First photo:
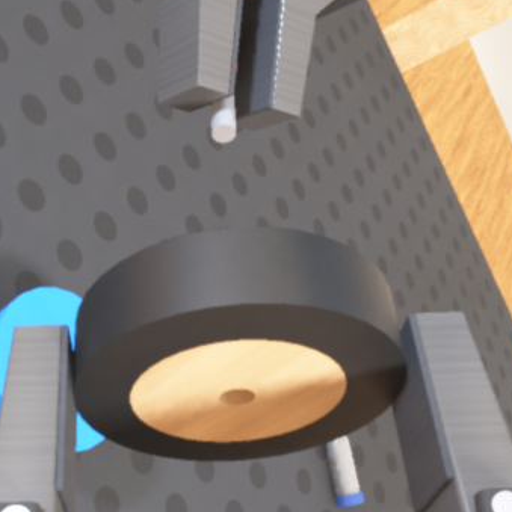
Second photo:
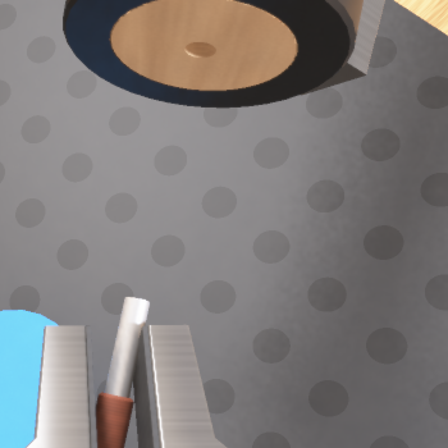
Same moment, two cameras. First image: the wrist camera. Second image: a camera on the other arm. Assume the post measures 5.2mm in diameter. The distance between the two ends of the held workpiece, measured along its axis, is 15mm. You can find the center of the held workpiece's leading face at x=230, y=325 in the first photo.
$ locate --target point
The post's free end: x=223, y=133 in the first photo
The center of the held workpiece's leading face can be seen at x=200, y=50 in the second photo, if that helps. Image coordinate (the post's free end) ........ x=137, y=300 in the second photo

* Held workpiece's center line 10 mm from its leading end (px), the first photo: x=234, y=373
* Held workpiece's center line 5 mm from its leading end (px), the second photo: x=205, y=24
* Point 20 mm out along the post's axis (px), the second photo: x=158, y=203
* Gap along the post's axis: 51.1 mm
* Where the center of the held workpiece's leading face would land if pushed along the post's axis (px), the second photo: x=145, y=301
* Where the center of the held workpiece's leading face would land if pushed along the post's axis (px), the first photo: x=221, y=126

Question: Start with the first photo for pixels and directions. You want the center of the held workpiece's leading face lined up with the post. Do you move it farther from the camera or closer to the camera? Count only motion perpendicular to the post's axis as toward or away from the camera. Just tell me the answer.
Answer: Farther

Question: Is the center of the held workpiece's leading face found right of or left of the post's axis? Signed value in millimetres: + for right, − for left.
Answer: -0.5

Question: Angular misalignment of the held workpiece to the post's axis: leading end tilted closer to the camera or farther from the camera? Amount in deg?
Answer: 0°

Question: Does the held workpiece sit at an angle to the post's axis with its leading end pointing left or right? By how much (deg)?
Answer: Left, 2°

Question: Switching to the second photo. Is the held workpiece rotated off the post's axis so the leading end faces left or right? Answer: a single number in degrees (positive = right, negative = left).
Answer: 2

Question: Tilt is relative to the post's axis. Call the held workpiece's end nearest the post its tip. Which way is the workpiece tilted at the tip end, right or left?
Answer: Right
